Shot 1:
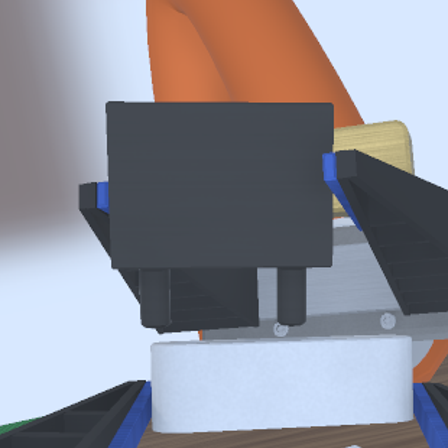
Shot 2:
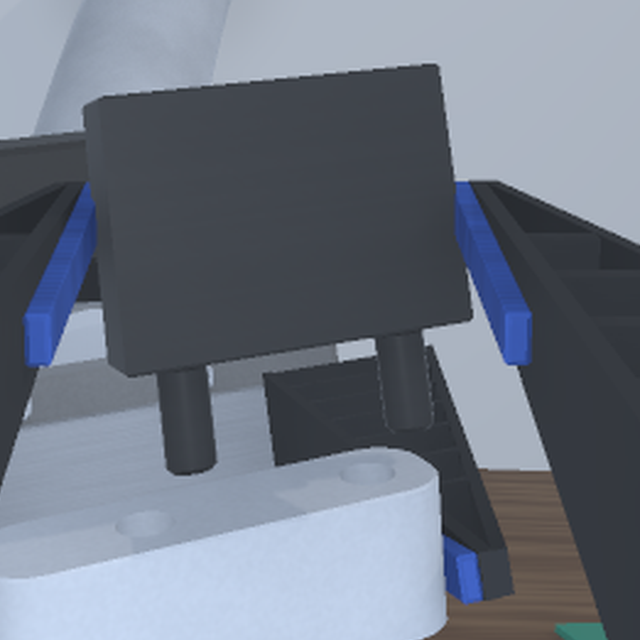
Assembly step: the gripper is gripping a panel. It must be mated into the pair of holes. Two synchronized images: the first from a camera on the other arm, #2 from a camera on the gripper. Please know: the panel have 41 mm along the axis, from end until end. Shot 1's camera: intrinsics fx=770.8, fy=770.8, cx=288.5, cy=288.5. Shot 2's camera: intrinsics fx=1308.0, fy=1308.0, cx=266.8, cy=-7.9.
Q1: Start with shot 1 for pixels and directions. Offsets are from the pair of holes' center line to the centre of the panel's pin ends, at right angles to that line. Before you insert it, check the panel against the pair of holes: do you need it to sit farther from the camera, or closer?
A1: Farther
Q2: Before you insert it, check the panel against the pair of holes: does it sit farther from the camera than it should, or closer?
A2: Closer
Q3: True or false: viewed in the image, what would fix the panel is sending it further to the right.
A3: True
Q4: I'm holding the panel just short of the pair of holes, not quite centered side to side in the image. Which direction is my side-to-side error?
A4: Leftward.
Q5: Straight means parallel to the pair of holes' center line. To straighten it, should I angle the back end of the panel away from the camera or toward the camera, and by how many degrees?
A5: Away from the camera, 9 degrees
